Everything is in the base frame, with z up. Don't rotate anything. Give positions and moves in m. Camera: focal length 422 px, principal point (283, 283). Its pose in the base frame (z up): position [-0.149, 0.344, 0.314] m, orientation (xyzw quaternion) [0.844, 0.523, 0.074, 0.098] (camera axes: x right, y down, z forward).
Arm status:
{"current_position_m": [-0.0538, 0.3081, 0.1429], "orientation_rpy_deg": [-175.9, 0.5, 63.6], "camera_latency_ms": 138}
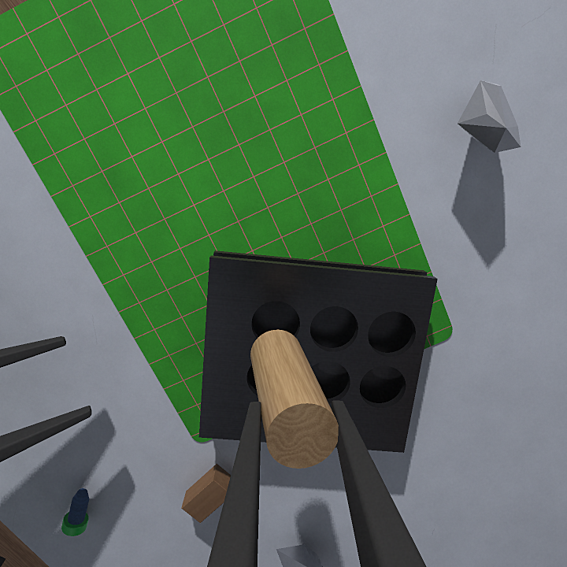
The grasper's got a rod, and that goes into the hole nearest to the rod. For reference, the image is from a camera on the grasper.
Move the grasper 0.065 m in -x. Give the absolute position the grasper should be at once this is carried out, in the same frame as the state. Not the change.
[-0.1188, 0.3081, 0.1429]

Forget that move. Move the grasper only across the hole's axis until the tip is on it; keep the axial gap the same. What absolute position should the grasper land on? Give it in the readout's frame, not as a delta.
[-0.0518, 0.3073, 0.1429]
